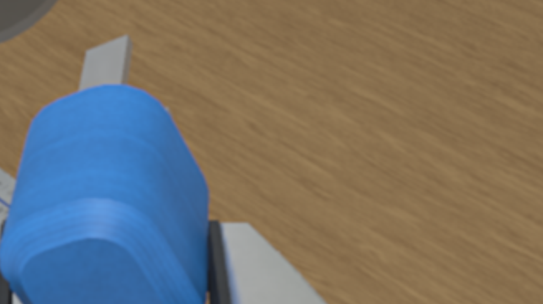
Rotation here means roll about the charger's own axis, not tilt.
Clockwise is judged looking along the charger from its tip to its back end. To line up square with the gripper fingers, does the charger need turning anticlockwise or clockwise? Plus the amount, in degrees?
28 deg anticlockwise
